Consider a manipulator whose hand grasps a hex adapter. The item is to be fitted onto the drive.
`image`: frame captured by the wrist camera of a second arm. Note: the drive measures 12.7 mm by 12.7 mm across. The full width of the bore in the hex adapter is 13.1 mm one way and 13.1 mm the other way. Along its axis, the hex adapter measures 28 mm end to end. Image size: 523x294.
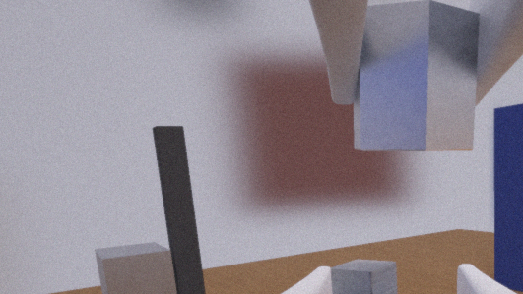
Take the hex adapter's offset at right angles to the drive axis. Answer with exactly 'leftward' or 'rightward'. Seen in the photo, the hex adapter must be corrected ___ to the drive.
leftward
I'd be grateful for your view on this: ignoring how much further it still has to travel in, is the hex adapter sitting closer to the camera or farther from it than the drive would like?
closer
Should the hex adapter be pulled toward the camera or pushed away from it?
pushed
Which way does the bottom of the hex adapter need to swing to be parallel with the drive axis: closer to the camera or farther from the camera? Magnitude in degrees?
3° closer
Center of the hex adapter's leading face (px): (410, 150)
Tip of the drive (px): (363, 265)
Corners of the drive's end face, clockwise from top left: (328, 268), (356, 259), (397, 261), (371, 271)
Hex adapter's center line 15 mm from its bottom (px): (411, 82)
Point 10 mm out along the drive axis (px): (361, 226)
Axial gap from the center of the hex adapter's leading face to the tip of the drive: 28 mm
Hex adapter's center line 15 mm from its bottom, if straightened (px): (408, 82)
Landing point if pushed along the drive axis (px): (415, 266)
